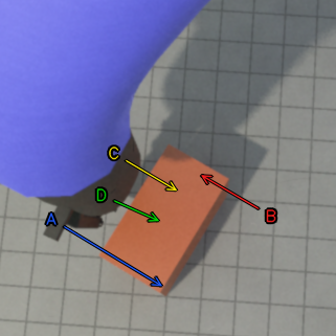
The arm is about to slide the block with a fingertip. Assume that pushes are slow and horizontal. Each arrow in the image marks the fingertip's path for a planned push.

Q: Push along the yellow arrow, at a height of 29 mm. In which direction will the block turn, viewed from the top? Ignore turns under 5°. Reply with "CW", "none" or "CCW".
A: CW
